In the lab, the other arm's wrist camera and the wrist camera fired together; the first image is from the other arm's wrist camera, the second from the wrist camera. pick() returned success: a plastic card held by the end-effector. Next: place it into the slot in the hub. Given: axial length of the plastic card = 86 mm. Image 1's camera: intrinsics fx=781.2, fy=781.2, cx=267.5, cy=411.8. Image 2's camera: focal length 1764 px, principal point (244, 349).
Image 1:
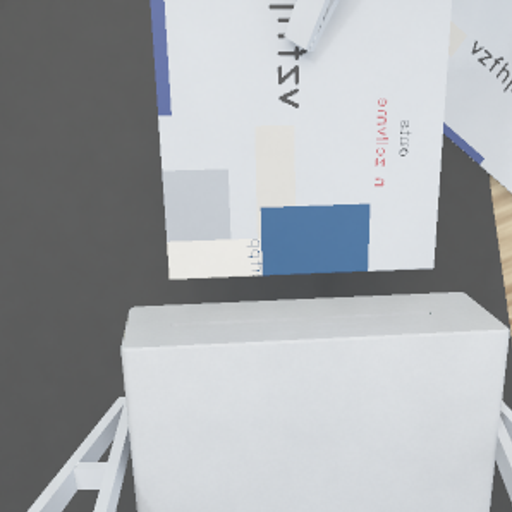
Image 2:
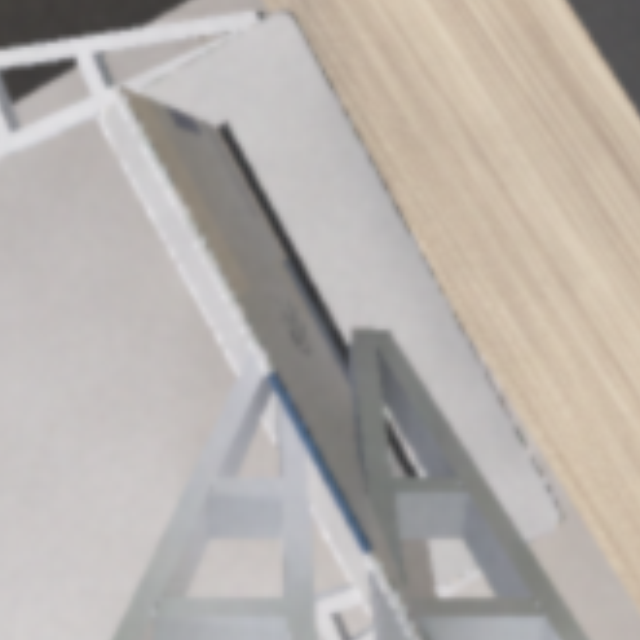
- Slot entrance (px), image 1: (302, 318)
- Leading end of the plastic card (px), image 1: (303, 273)
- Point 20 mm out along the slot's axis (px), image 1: (302, 221)
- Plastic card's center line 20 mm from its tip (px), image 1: (303, 171)
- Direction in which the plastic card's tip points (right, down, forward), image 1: [0.02, 0.92, 0.40]
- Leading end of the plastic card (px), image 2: (316, 318)
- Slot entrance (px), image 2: (321, 310)
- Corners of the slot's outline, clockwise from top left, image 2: (215, 130), (228, 123), (426, 488), (412, 495)
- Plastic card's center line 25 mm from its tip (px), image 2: (309, 334)
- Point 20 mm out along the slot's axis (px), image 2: (316, 322)
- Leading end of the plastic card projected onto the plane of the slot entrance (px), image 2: (318, 312)
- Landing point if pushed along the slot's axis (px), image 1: (303, 319)
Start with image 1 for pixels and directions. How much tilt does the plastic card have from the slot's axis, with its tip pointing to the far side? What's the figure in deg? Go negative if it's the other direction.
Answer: 0
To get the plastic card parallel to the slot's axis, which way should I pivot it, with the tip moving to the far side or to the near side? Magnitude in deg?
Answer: 0°
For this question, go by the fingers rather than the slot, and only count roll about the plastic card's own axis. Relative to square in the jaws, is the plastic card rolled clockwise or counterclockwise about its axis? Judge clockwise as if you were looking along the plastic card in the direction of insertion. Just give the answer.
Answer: Counterclockwise
